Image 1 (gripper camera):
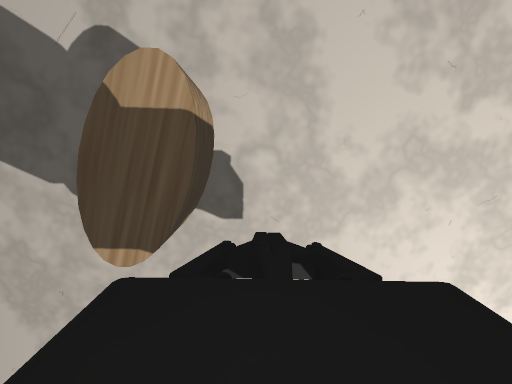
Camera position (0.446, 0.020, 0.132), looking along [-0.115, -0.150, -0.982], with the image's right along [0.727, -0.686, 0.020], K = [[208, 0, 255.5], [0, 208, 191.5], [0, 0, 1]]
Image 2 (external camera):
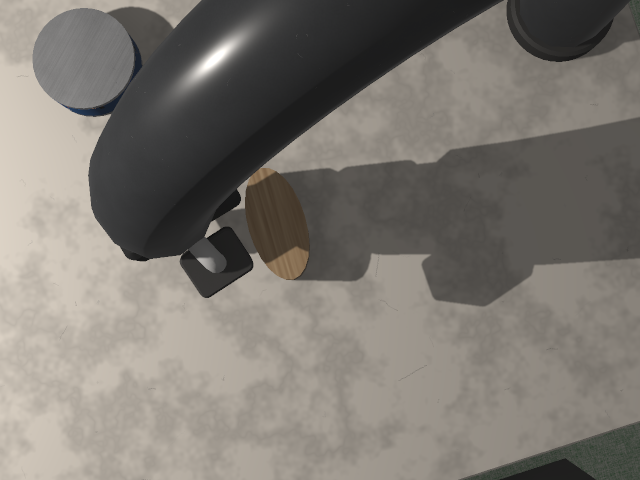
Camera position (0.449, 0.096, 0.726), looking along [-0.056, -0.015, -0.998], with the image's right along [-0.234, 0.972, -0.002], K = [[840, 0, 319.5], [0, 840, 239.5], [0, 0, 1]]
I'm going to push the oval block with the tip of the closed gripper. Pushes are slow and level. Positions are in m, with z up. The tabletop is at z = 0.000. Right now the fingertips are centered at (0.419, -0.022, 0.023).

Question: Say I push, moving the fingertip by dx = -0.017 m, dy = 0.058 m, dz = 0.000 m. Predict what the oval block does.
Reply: It slides, and turns clockwise by about 35° (seen from above).

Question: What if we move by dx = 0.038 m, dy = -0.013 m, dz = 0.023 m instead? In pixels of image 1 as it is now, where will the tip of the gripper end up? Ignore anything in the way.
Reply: (355, 227)

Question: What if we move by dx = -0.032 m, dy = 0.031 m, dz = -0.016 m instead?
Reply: (194, 231)

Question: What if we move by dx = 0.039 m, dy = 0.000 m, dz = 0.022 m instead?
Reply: (337, 206)
